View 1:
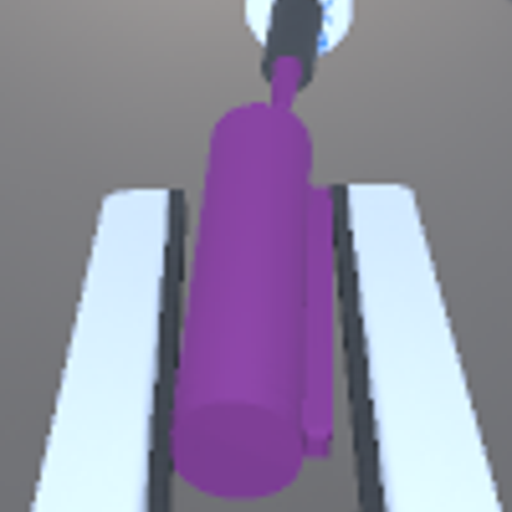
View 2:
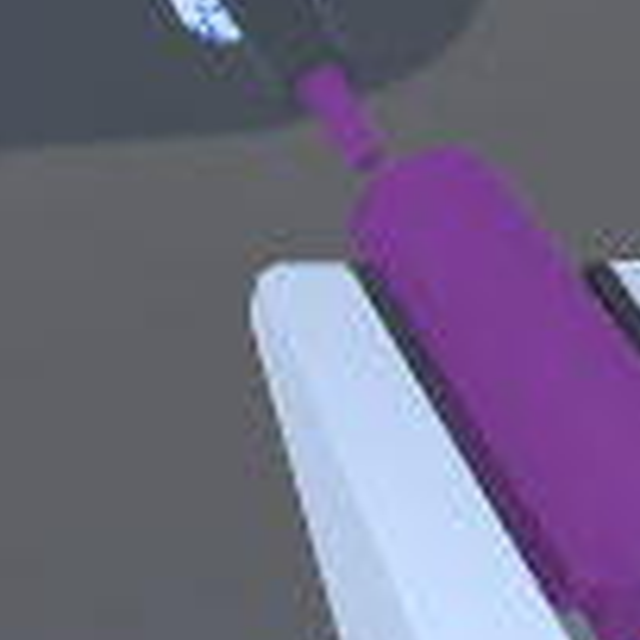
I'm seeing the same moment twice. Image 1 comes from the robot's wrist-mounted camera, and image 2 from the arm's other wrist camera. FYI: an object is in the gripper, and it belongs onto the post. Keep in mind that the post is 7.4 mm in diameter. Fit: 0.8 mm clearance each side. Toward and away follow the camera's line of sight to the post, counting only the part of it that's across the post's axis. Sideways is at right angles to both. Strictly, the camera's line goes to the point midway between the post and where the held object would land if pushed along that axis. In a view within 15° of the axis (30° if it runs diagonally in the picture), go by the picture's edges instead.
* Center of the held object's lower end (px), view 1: (261, 142)
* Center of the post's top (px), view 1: (280, 112)
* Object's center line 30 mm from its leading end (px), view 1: (242, 371)
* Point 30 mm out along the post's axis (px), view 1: (249, 292)
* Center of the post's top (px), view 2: (368, 162)
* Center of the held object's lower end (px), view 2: (420, 205)
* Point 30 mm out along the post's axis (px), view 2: (558, 469)
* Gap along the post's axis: 5.6 mm
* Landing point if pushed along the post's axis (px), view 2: (389, 157)
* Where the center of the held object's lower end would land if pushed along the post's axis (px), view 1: (266, 115)

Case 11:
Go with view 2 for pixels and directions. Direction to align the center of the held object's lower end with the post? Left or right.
Left

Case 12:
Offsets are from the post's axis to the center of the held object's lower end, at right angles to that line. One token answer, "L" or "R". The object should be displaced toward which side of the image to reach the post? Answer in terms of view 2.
L

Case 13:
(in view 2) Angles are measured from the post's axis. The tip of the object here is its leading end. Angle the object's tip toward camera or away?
toward

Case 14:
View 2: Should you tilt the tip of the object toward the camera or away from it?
toward

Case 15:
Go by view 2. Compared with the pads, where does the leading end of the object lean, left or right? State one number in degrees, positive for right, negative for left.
-4.3

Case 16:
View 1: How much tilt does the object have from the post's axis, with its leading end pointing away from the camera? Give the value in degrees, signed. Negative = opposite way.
-6.1
